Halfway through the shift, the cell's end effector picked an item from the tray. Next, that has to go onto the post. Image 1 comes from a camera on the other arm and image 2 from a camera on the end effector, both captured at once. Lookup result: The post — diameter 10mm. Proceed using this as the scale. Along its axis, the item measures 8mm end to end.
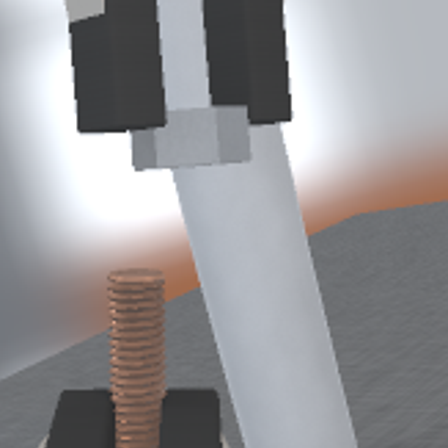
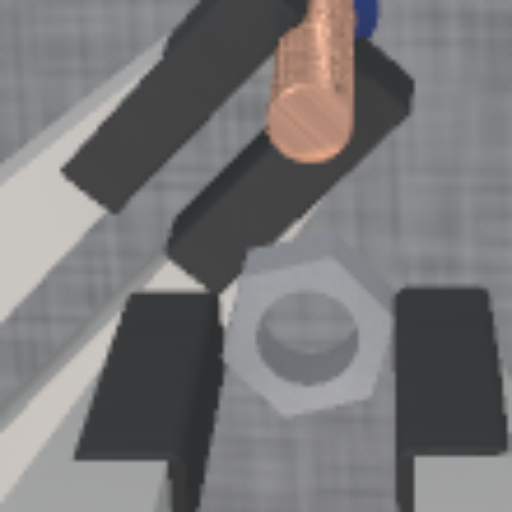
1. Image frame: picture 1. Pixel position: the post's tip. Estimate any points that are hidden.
[136, 273]
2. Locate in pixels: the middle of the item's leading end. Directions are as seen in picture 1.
[192, 166]
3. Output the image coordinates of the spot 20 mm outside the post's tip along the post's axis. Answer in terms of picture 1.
[135, 152]
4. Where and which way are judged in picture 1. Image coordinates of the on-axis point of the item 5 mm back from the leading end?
[189, 134]
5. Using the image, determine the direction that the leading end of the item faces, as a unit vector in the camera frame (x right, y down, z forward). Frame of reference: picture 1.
[0.08, 0.98, 0.18]
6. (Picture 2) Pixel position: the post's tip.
[309, 124]
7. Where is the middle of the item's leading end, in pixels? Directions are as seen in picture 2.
[310, 307]
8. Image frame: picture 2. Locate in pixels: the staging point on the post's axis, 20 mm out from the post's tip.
[304, 200]
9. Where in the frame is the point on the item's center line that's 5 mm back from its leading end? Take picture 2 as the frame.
[308, 325]
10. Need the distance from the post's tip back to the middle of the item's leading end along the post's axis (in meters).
0.0184
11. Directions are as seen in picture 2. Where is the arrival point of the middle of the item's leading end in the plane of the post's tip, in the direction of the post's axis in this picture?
[314, 231]
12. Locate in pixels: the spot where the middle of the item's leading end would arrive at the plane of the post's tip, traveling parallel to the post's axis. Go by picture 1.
[192, 283]
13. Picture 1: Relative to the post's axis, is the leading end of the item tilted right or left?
right
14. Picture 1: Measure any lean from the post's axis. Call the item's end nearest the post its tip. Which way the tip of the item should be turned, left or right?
It should be turned to the left.
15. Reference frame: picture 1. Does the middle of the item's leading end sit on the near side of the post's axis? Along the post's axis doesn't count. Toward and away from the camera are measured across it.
yes
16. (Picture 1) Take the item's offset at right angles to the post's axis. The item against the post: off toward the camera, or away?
toward the camera
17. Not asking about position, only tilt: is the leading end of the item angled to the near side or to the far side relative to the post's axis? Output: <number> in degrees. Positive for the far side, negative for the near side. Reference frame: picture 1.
-5
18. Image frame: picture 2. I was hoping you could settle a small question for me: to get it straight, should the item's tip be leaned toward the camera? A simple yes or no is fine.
Yes
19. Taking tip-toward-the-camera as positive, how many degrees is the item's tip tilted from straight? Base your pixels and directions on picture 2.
-6 degrees
